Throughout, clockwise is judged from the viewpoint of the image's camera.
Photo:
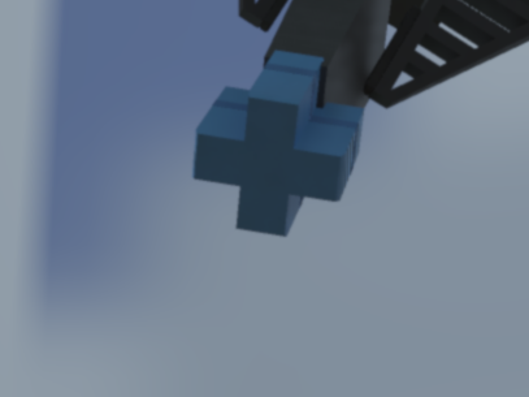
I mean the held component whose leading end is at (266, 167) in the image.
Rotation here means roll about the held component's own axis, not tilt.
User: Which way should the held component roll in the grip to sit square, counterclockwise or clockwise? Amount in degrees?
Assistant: clockwise, 25 degrees
